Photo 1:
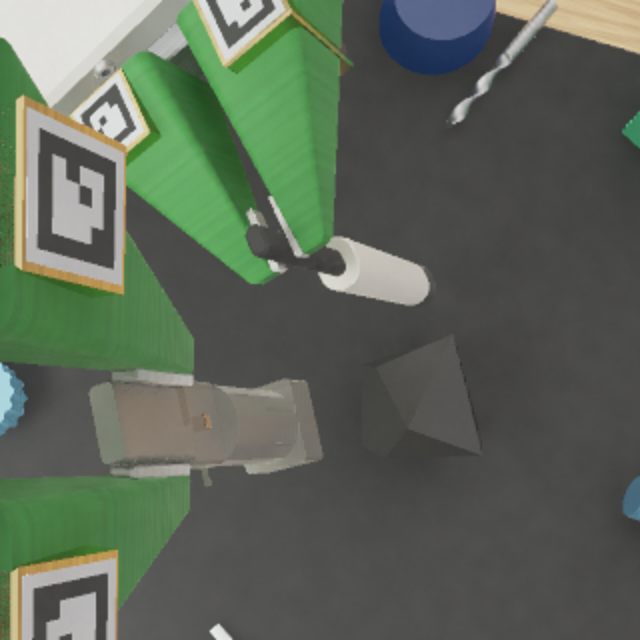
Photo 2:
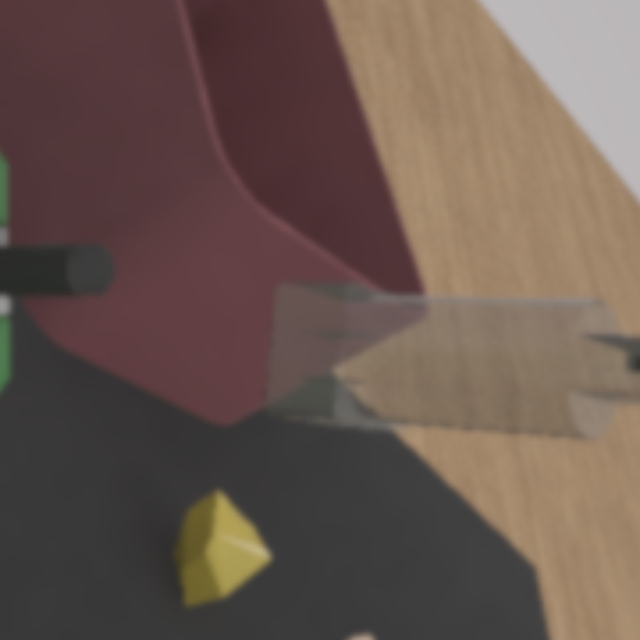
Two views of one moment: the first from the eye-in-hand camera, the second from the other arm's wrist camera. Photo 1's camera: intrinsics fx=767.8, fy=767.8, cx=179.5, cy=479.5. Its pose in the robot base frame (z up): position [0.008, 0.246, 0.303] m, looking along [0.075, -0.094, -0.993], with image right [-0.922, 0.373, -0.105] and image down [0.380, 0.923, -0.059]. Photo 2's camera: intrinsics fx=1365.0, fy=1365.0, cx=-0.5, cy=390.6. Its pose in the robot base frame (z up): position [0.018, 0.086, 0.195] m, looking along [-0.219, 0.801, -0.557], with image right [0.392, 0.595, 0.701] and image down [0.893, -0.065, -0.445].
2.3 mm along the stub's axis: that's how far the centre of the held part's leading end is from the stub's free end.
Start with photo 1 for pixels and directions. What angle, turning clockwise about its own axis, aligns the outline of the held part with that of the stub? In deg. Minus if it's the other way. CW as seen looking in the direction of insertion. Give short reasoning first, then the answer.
Across its leading end, its midline runs from (278, 389) to (294, 466)
Matched to the stub, that would run from (272, 391) to (300, 464)
So it's rolled about 10° clockwise
Answer: -10
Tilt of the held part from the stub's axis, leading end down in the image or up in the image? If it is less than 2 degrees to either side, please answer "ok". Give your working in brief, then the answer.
Leading end at (286, 427)
50 mm back along its center line: (143, 423)
If it were straight, that would be at (156, 450)
The difference has a component of 24.3 px up in the image
At about 6.08 px/mm, that's 24.3 / 6.08 = 4.0 mm
Its tail end leans asin(4.0 / 50) = 5° that way, so its leading end points down in the image
Answer: down
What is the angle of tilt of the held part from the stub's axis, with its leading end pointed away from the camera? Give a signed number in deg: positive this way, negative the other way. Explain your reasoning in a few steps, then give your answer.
Leading end at (286, 427)
50 mm back along its center line: (143, 423)
If it were straight, that would be at (156, 450)
The difference has a component of 15.7 px farther from the camera
At about 5.1 px/mm, that's 15.7 / 5.1 = 3.1 mm
Its tail end leans asin(3.1 / 50) = 4° that way, so its leading end points closer to the camera
Answer: -4
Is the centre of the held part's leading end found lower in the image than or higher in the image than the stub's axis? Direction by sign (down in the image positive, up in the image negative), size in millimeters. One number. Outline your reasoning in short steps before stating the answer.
Leading end at (286, 427), stub at (255, 240)
Gap along the axis ≈ 2.3 mm
Pushed straight on, it lands at (290, 426)
Its miss has a component of 184.0 px down in the image
Scale that way ≈ 4.67 px/mm
Offset = 184.0 / 4.67 = 39.4 mm
Answer: 39.4
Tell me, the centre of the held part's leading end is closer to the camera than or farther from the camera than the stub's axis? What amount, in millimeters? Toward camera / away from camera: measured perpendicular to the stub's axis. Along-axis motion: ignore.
12.1 mm closer
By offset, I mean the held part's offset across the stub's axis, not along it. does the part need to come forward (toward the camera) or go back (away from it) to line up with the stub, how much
back, 12.1 mm
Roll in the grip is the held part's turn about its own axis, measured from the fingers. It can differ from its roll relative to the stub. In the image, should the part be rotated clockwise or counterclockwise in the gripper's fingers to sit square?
clockwise
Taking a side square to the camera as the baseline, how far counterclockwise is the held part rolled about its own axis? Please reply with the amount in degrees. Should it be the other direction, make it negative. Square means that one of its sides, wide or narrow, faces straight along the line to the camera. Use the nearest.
16
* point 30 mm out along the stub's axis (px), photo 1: (182, 219)
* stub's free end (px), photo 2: (97, 269)
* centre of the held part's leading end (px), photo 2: (308, 356)
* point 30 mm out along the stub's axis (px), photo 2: (434, 264)
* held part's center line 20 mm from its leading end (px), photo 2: (483, 364)
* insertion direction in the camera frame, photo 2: [-0.80, -0.04, 0.59]
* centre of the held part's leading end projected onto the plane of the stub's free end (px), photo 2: (289, 355)
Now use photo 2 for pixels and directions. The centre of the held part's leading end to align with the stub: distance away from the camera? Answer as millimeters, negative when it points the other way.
-40.4
